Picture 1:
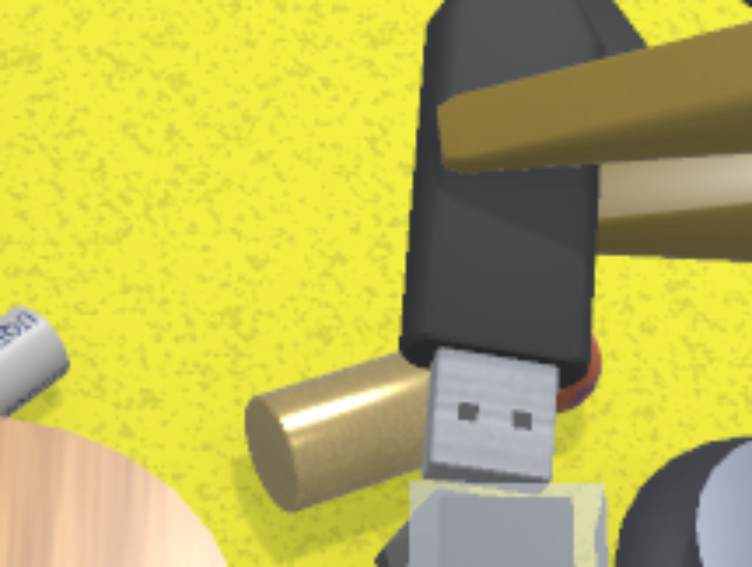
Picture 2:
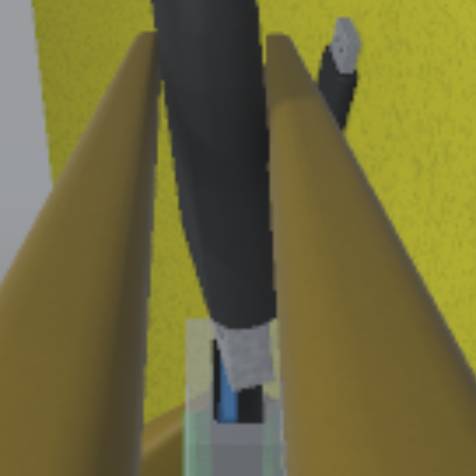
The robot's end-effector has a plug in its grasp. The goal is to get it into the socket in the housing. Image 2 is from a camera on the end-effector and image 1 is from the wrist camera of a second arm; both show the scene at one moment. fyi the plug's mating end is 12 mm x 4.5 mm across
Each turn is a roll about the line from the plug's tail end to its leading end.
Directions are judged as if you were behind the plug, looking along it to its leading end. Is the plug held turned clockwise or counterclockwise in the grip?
counterclockwise
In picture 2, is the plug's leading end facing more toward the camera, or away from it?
away
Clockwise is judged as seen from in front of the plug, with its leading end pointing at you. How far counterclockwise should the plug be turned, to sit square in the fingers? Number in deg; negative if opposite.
13
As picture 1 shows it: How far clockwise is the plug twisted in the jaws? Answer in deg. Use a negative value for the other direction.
13
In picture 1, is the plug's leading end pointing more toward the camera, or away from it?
toward
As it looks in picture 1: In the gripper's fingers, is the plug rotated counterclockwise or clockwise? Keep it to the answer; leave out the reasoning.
clockwise
